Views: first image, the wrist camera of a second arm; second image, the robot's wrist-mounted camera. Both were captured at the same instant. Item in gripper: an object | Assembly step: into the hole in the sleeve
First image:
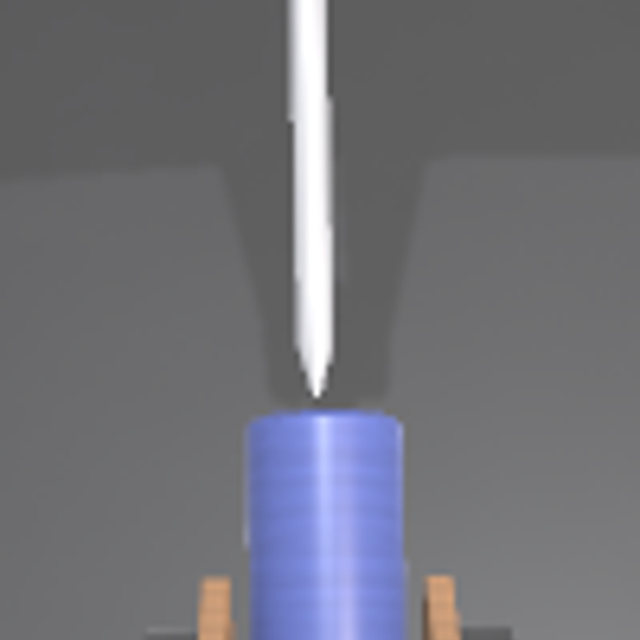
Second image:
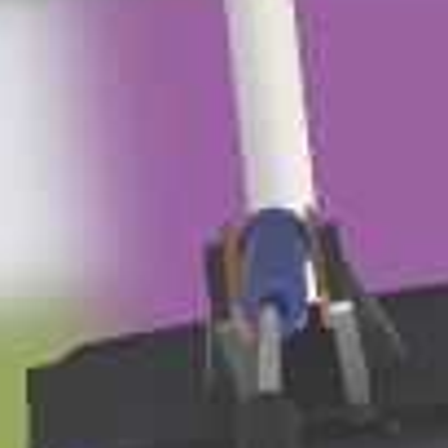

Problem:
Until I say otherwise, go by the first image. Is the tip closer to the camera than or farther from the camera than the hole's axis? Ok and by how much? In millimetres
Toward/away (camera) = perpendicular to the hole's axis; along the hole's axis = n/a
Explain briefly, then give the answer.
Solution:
The first image: tip at (316, 397), hole at (323, 421)
The second image: tip at (269, 303), hole at (274, 307)
Let g be the gap along the axis, d the offset away from the first image's camera, and s the offset to the right in the first image
s ≈ -0.5 mm
In the first image it looks 1.9 mm out along the axis: 0.99 g - 0.15 d = 1.9
In the second image it looks -0.6 mm out along the axis: 0.39 g - 0.9 d - 0.18 s = -0.6
Solving: g = 2.2 mm, d = 1.7 mm
Final answer: farther, 1.7 mm
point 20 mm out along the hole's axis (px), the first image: (317, 168)
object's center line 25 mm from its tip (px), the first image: (309, 91)
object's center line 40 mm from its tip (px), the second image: (267, 415)
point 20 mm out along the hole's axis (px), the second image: (274, 357)
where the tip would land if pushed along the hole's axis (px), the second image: (269, 298)
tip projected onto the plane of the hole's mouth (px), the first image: (317, 425)
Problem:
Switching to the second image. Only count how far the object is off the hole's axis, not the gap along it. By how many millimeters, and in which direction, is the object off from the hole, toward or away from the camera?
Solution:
1.6 mm toward the camera
